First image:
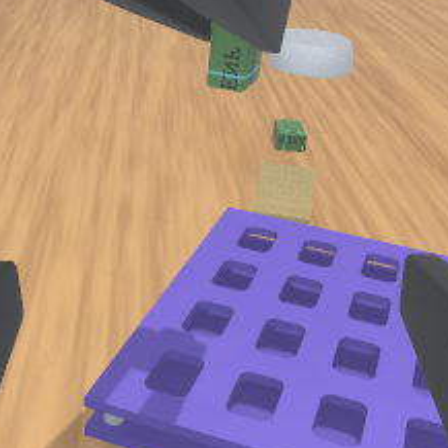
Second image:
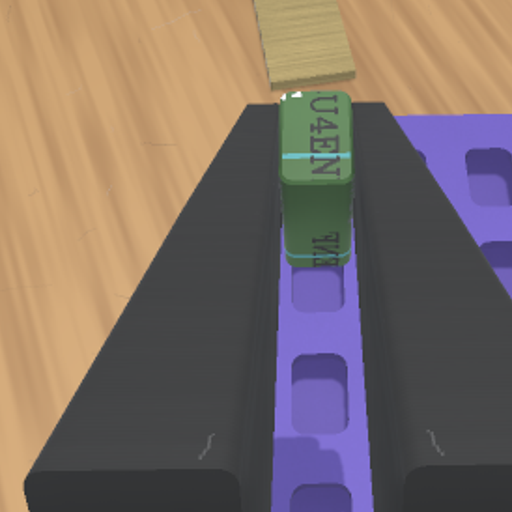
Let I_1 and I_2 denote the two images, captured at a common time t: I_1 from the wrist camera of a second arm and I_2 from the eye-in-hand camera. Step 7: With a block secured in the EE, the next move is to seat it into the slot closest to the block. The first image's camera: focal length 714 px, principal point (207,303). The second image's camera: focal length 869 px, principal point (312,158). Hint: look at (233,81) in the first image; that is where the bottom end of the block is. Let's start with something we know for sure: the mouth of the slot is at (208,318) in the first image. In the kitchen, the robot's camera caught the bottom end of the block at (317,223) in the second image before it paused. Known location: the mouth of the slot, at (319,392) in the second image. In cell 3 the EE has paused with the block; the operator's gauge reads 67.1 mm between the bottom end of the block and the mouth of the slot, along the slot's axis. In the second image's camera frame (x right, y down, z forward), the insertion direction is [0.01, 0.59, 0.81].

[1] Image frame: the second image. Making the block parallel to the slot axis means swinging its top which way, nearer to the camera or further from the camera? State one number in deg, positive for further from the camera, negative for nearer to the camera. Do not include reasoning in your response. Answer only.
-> 0

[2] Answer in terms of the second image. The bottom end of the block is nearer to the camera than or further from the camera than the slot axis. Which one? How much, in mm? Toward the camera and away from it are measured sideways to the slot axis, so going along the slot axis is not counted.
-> 1.1 mm nearer

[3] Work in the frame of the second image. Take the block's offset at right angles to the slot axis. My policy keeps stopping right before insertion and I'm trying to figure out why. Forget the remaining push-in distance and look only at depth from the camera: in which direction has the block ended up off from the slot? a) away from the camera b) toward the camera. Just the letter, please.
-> b
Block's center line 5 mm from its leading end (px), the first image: (235,59)
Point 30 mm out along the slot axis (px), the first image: (218,224)
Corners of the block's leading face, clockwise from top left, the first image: (206,86), (225,71), (258,77), (242,92)
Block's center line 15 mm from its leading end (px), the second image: (316,160)
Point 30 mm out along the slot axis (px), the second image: (318,329)
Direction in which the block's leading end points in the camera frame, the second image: [0.01, 0.59, 0.81]
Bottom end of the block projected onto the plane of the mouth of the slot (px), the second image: (320,397)
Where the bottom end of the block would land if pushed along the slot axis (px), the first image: (207,320)
